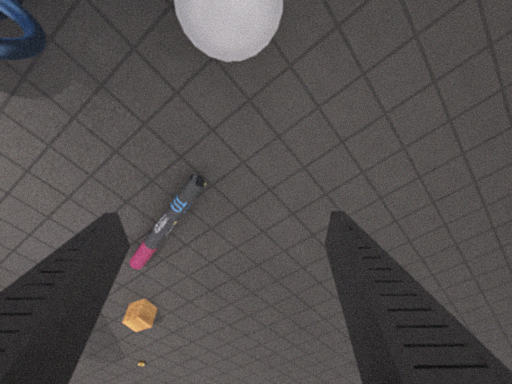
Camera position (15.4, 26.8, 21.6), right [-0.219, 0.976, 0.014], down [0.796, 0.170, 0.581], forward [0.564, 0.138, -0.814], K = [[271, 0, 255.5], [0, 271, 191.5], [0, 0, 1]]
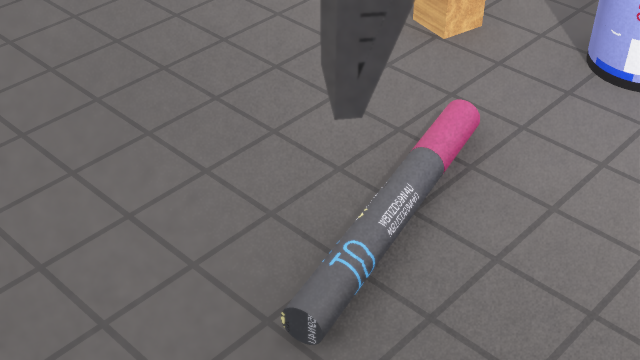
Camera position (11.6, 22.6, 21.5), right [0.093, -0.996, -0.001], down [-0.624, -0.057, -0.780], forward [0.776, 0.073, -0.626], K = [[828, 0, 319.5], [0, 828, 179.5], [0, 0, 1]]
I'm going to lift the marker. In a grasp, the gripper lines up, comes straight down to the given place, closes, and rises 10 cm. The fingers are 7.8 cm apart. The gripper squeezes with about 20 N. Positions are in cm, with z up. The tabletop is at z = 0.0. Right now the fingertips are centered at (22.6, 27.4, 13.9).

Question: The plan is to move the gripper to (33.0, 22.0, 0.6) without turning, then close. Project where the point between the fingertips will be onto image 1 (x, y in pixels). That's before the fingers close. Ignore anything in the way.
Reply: (165, 202)

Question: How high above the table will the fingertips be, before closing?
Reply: 0.6 cm

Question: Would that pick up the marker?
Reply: Yes.
